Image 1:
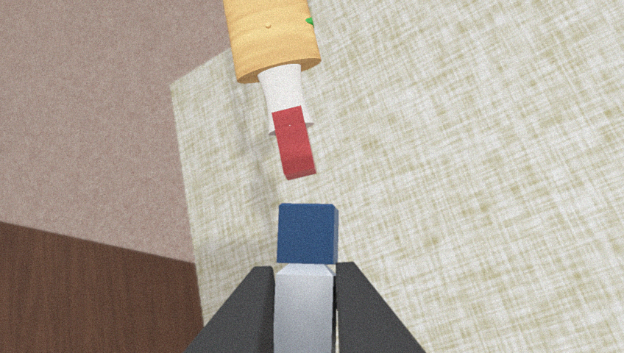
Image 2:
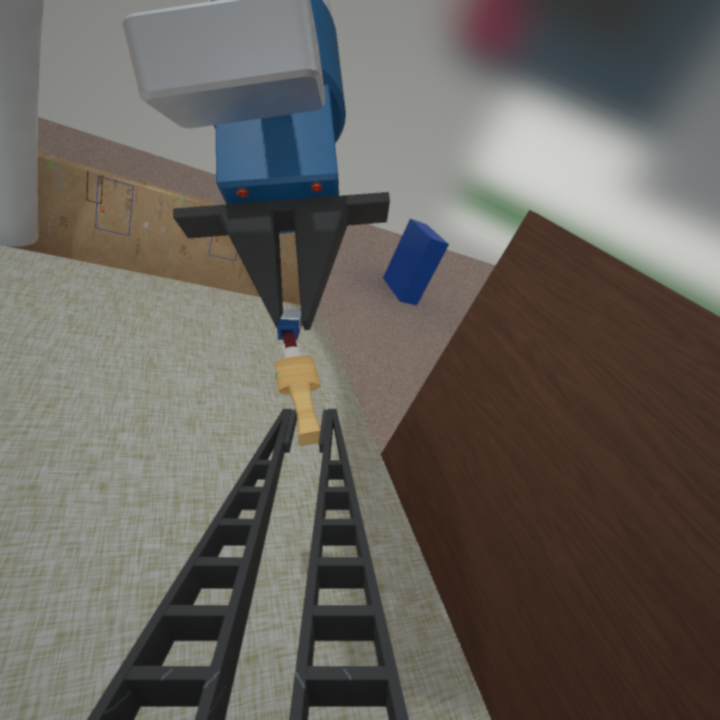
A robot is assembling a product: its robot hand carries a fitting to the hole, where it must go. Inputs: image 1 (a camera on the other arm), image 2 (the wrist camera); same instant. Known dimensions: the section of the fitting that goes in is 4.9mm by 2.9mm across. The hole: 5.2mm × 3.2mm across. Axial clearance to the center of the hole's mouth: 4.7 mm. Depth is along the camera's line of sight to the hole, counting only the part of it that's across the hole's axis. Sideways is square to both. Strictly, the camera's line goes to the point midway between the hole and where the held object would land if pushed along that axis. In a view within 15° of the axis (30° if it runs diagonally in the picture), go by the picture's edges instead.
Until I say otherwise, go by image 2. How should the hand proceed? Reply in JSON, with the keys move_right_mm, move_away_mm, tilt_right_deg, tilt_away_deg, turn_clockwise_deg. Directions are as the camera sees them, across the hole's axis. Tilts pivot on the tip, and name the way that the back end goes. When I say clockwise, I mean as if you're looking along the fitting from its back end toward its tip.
{"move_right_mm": -0.9, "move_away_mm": 1.4, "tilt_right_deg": -17, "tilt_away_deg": -3, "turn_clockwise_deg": 1}
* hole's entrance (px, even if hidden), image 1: [309, 205]
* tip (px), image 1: [300, 174]
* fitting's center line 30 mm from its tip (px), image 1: [267, 18]
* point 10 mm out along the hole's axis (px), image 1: [311, 142]
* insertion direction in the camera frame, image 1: [-0.03, 0.99, -0.16]
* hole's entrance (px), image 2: [286, 333]
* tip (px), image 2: [288, 335]
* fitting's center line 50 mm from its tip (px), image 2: [306, 416]
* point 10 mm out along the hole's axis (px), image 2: [282, 342]
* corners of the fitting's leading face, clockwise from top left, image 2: [282, 333], [294, 331], [294, 337], [282, 339]
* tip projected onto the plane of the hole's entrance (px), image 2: [290, 331]
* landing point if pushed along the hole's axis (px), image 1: [299, 204]
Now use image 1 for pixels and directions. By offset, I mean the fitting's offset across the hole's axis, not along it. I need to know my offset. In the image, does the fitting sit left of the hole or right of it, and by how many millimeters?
Left of it, 1.6 mm
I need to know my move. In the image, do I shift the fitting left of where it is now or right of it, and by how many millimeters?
Right of it, 1.6 mm
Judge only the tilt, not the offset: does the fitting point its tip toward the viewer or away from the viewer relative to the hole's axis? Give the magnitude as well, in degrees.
toward, 12°
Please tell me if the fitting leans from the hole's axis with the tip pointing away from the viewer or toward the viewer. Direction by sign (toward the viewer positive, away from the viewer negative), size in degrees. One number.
+12
